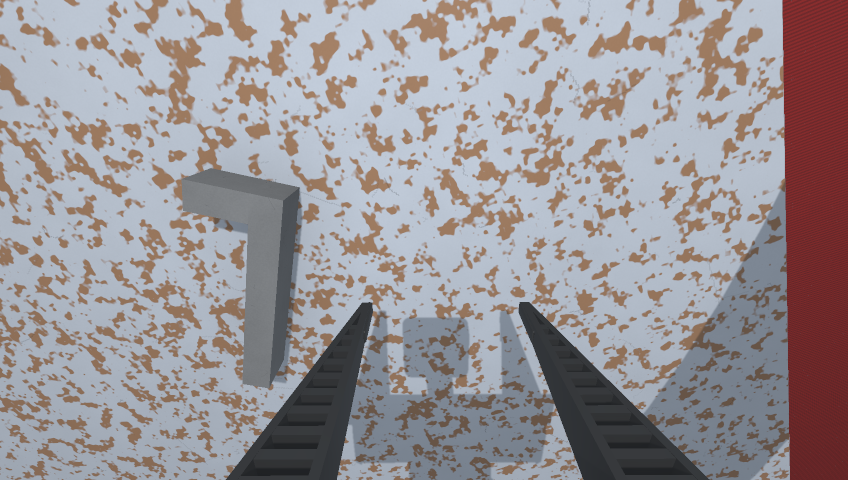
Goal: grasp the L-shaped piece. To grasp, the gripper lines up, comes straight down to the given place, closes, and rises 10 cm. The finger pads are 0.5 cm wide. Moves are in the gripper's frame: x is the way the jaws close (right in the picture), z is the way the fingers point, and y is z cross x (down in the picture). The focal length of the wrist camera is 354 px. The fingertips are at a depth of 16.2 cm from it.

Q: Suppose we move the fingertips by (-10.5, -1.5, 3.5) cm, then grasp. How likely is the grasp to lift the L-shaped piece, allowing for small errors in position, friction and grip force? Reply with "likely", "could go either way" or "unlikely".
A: likely

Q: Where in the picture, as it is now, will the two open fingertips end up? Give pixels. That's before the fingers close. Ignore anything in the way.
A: (183, 245) and (309, 245)

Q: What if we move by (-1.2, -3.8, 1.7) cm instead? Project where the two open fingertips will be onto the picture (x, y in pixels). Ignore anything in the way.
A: (347, 215) and (492, 215)

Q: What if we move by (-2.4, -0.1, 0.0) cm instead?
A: (319, 305) and (465, 305)

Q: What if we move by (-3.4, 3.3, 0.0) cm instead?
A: (307, 363) and (442, 363)
